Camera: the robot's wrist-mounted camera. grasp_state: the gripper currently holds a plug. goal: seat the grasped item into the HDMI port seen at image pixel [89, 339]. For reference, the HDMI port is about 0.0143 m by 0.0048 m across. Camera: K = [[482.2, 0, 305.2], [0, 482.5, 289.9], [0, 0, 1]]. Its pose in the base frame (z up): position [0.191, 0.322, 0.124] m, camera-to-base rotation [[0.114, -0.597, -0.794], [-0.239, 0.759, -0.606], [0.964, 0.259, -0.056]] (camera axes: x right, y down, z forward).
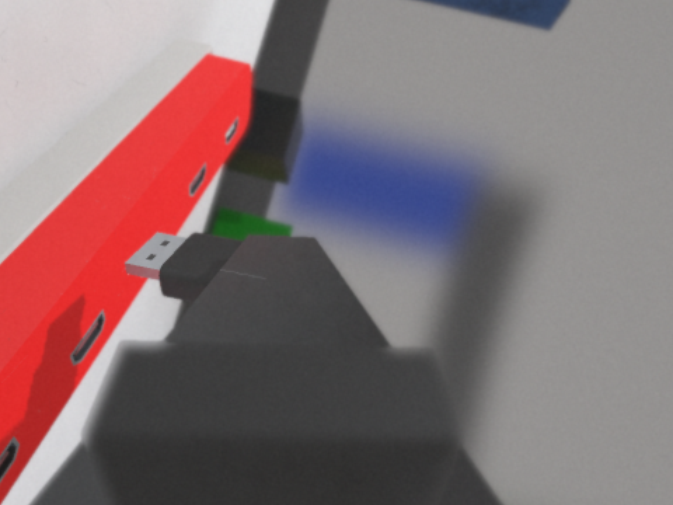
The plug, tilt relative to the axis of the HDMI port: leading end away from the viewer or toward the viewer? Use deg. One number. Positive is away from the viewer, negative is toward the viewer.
7
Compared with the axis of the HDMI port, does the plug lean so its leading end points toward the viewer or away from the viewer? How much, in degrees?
away, 7°
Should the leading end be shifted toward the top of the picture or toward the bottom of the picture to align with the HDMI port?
down
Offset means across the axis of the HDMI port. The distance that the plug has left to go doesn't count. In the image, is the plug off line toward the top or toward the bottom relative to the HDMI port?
Toward the top
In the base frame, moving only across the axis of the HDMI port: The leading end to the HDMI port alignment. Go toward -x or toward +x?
-x
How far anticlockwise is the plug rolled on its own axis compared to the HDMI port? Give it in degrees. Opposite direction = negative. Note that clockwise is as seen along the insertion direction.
-10
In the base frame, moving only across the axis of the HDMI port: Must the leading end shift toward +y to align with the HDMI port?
yes
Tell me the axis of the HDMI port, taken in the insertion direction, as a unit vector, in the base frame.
[0.00, 0.00, -1.00]
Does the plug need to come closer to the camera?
No.
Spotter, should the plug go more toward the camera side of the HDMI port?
No
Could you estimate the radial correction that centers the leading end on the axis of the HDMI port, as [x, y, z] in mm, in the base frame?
[-29.0, 9.7, 0.0]
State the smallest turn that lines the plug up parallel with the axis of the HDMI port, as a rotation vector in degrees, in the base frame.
[1, -8, 0]
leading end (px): [142, 255]
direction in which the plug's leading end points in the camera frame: [-0.97, -0.19, 0.17]
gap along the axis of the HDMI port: 14.9 mm
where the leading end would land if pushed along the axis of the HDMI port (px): [80, 238]
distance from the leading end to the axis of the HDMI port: 30.5 mm
